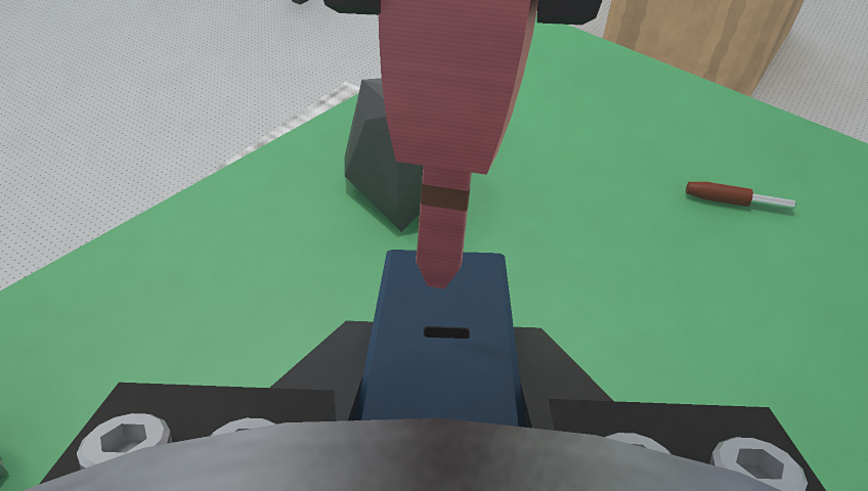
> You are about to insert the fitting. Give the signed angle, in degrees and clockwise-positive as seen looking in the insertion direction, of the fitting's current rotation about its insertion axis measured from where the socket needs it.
+11°

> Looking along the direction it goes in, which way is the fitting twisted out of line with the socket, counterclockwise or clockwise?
It's twisted 11° clockwise out of line.

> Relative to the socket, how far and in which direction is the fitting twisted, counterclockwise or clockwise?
It's twisted 11° clockwise.

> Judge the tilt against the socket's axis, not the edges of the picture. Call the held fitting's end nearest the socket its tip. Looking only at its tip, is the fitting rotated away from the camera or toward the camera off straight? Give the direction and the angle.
Toward the camera, 5°

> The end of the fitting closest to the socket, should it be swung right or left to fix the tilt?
It should be swung right.

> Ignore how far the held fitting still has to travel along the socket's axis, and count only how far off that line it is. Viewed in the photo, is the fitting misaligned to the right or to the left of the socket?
Left
